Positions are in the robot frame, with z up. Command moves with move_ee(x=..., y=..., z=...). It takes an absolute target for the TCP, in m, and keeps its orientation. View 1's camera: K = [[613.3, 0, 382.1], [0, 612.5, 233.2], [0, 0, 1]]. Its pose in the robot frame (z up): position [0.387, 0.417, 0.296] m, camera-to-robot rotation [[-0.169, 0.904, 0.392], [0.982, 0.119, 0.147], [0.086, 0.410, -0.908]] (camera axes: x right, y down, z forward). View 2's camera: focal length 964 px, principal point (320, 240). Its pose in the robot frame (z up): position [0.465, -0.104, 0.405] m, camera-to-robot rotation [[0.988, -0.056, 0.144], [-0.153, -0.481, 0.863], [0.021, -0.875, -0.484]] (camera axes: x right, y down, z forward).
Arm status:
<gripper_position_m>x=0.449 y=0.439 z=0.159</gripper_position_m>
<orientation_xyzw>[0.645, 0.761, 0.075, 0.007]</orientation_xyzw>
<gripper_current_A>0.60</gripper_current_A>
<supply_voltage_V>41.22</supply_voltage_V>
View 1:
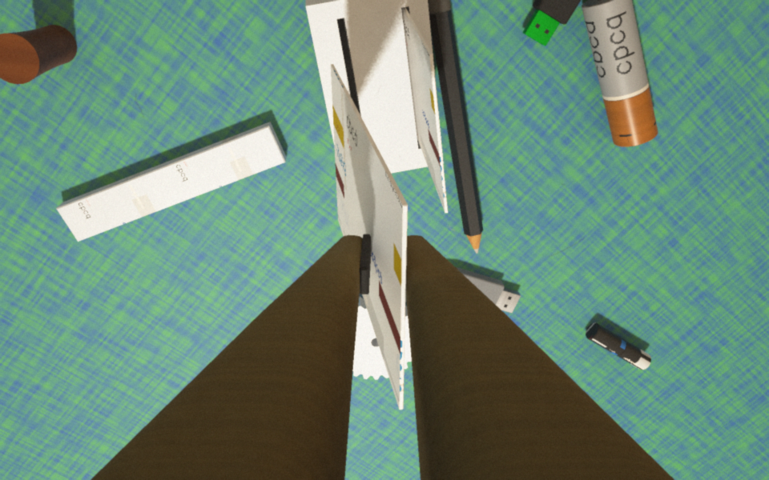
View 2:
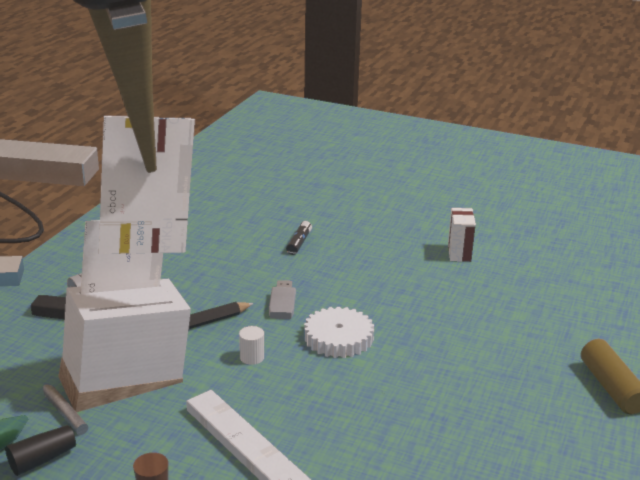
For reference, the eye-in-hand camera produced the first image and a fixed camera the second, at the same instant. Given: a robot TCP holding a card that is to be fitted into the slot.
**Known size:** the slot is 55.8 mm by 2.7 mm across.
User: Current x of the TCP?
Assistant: 0.449

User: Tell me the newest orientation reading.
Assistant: [0.645, 0.761, 0.075, 0.007]

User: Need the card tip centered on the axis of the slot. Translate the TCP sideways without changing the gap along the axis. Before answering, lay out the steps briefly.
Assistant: Now at x=0.449 y=0.439 z=0.159
Move by x=-0.003 y=0.008 z=0.000
x: 0.449 - 0.003 = 0.446
y: 0.439 + 0.008 = 0.447
z: 0.159 + 0.000 = 0.159
Final answer: move_ee(x=0.446, y=0.447, z=0.159)
